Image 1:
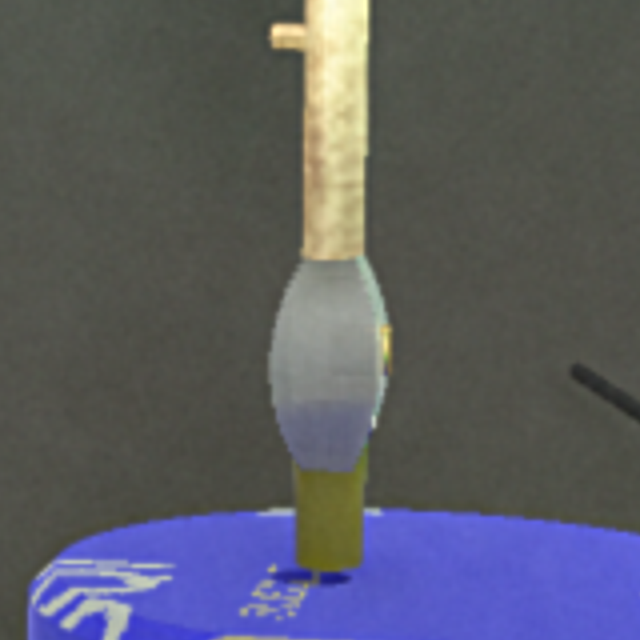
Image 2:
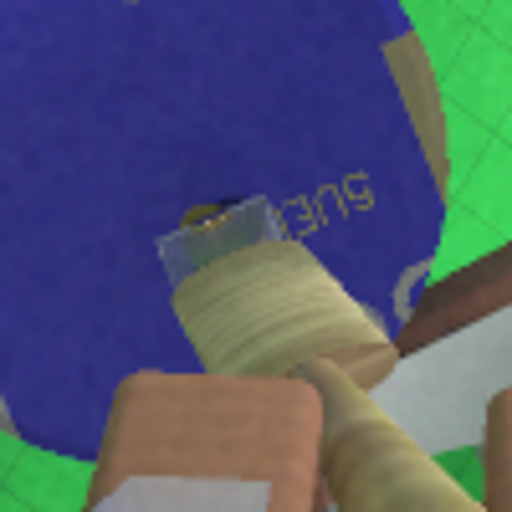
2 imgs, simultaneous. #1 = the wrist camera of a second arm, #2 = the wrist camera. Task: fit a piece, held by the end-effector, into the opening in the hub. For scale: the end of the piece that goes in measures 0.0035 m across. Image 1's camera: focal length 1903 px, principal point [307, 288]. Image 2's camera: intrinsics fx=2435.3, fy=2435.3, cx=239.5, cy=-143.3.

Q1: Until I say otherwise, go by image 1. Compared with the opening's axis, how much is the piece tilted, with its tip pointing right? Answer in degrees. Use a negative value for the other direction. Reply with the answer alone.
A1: 1
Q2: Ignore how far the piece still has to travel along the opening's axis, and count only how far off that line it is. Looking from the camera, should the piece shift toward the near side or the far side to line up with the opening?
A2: Near side
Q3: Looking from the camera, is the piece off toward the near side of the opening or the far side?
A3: Far side
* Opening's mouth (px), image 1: [310, 577]
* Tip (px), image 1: [328, 563]
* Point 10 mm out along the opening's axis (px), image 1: [317, 375]
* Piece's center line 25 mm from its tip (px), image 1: [336, 62]
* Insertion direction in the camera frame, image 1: [-0.04, 1.00, 0.05]
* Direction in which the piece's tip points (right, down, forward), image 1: [-0.01, 1.00, 0.09]
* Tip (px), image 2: [205, 229]
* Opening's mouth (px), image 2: [235, 227]
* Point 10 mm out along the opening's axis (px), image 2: [249, 256]
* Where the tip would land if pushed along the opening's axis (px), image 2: [205, 228]
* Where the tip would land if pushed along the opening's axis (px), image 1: [328, 571]
